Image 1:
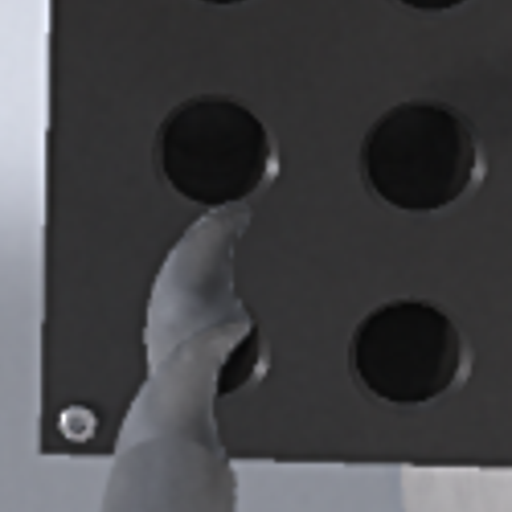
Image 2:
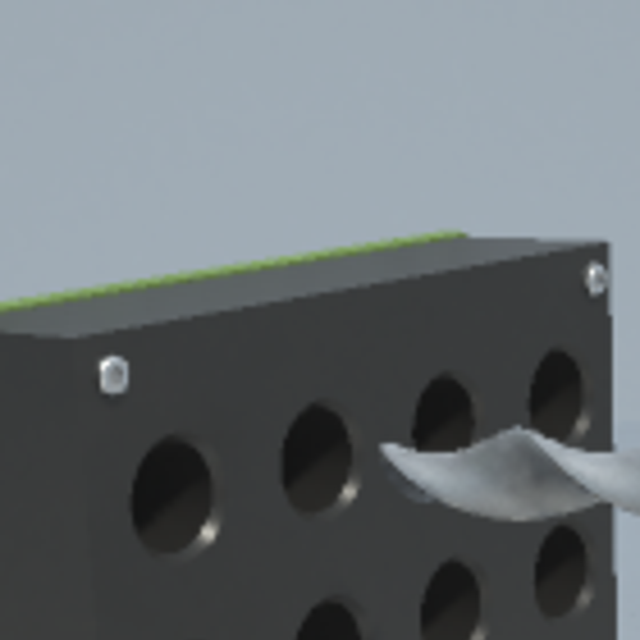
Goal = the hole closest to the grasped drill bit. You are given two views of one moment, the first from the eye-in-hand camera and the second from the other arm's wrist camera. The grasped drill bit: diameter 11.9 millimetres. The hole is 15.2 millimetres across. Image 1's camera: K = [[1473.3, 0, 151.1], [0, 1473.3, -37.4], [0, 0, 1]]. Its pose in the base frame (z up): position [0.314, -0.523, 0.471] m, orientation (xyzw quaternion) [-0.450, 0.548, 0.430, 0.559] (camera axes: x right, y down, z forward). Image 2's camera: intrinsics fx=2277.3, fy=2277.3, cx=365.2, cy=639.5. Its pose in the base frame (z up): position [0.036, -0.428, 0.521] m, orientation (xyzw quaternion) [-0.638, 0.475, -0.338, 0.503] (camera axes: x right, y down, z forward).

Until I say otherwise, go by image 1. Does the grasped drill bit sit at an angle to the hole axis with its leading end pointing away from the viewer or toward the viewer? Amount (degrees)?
toward, 5°
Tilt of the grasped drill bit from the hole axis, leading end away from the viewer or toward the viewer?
toward
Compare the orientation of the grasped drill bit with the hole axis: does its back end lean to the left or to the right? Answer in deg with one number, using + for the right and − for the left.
-7
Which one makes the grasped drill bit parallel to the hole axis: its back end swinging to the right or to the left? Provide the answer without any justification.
right
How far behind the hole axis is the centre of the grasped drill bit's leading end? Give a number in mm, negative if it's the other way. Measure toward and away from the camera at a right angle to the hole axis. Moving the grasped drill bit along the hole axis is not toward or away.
4.3
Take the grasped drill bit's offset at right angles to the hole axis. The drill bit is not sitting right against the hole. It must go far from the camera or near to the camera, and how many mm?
Near to the camera, by 4.3 mm.
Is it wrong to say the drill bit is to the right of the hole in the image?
Yes
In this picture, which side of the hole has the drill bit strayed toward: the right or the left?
It has strayed toward the left.
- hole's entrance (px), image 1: [215, 155]
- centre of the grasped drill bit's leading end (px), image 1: [214, 233]
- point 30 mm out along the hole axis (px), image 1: [226, 227]
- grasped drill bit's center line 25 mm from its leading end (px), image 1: [198, 332]
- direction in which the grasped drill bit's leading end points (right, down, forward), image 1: [0.11, -0.26, 0.96]
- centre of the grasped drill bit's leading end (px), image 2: [406, 473]
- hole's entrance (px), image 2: [323, 460]
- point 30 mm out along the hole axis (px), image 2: [489, 481]
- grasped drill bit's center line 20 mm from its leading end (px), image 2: [512, 474]
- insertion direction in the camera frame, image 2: [-0.76, -0.14, 0.64]
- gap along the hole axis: 19.2 mm
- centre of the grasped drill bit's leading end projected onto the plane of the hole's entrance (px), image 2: [301, 460]
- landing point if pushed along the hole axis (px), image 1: [208, 186]
